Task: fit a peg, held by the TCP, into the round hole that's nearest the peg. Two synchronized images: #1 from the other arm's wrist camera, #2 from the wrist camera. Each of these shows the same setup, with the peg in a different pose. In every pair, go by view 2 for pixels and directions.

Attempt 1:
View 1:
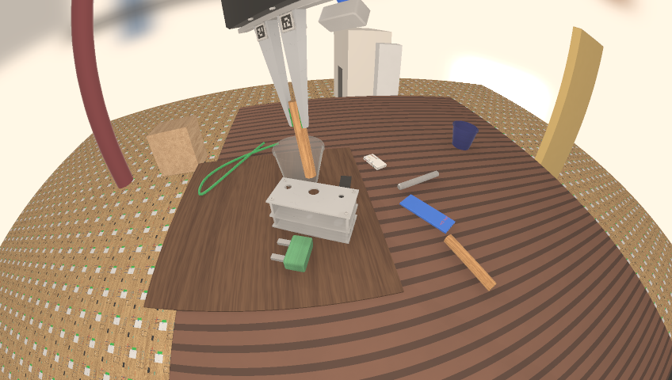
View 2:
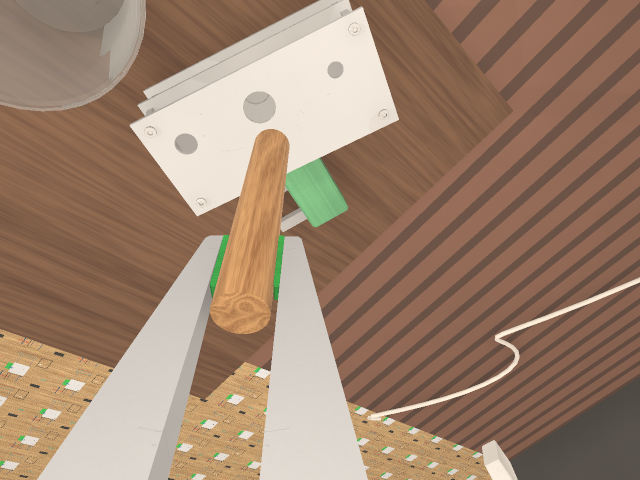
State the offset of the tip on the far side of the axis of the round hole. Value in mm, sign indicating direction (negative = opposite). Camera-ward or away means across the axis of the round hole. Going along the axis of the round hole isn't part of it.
4.9
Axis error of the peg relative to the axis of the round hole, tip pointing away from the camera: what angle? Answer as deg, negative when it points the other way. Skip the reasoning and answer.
2
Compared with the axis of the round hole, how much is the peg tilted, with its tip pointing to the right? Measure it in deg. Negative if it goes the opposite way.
10
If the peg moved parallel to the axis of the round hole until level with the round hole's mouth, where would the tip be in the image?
[265, 118]
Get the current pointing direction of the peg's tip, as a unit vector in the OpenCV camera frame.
[-0.01, -0.59, 0.81]

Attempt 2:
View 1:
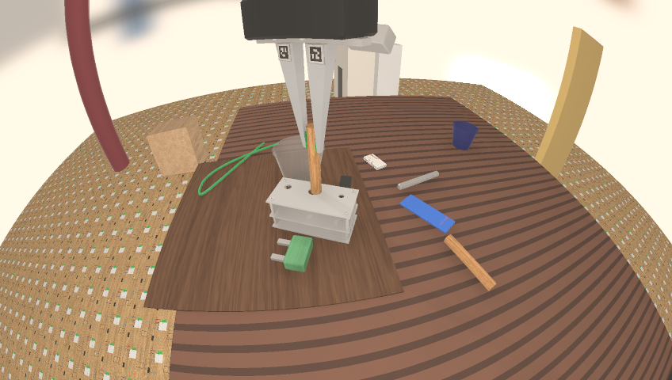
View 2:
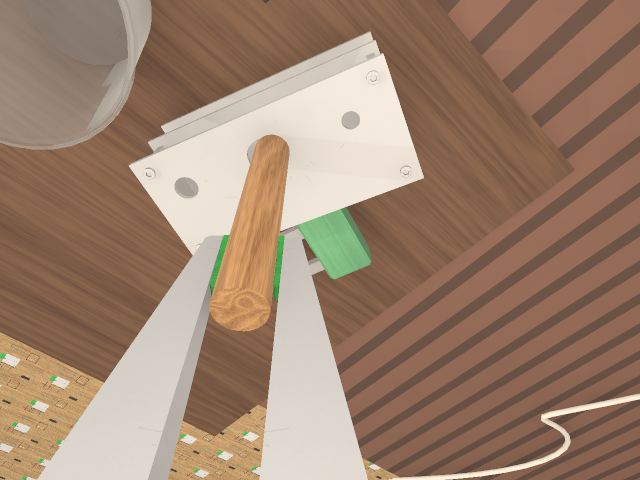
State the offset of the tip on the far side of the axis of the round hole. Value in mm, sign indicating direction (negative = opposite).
-2.4
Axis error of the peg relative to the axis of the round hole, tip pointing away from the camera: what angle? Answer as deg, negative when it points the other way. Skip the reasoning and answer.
0
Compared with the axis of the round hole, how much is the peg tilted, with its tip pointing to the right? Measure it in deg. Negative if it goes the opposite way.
0
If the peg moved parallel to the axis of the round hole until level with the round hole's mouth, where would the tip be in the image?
[272, 151]
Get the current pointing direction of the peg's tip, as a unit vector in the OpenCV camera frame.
[-0.01, -0.55, 0.83]
